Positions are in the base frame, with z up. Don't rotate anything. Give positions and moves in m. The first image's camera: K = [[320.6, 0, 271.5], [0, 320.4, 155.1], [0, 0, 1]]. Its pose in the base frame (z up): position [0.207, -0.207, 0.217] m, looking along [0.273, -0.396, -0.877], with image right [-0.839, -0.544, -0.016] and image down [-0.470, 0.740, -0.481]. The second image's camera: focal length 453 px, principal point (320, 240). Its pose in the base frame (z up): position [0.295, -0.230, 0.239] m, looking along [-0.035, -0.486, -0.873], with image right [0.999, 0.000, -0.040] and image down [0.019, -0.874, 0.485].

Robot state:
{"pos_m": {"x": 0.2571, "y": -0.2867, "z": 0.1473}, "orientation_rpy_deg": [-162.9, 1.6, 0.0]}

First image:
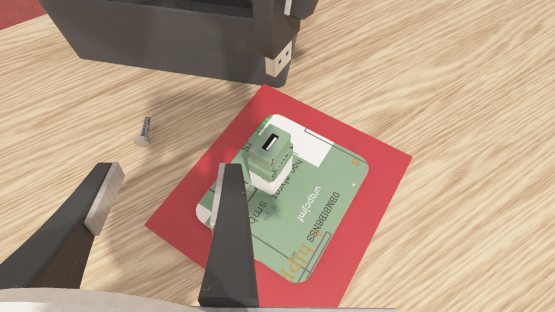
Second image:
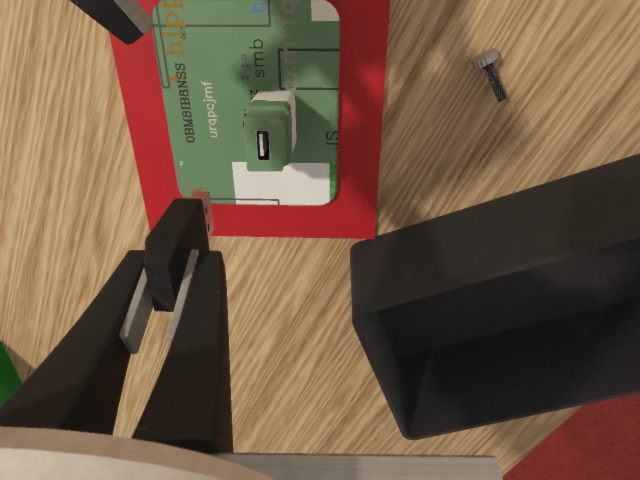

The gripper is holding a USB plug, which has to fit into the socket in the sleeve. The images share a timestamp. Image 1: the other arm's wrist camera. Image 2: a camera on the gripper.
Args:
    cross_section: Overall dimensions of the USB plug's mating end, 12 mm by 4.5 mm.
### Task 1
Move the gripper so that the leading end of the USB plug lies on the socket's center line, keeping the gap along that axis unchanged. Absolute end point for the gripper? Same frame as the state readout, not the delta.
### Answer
{"x": 0.2640, "y": -0.2885, "z": 0.1473}
